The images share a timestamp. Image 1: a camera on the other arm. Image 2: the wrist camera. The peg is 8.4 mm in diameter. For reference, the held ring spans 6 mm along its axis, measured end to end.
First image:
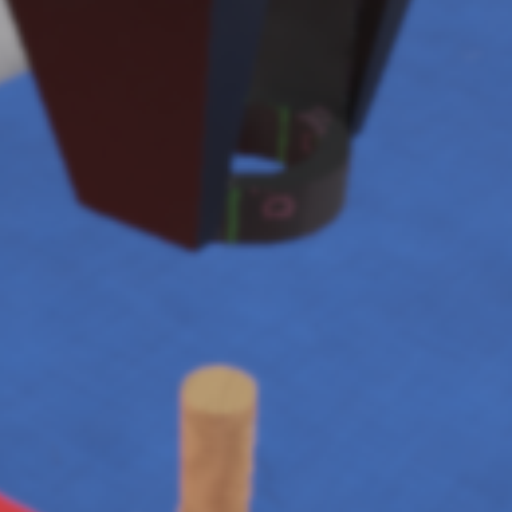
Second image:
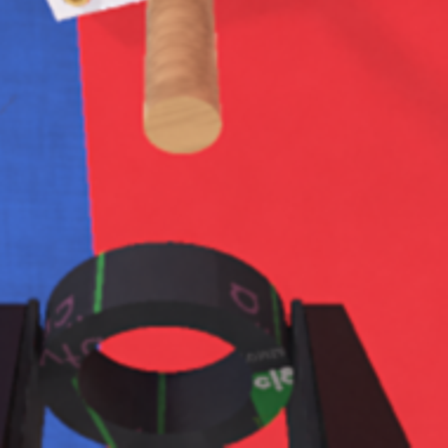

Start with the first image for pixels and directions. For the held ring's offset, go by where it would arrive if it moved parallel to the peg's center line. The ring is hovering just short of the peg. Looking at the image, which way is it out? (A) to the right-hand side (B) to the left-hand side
A
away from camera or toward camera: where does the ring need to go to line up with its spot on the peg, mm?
toward camera, 2 mm
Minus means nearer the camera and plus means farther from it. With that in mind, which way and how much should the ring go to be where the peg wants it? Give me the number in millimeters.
-2 mm
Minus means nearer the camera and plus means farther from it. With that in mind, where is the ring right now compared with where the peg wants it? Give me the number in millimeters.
+2 mm
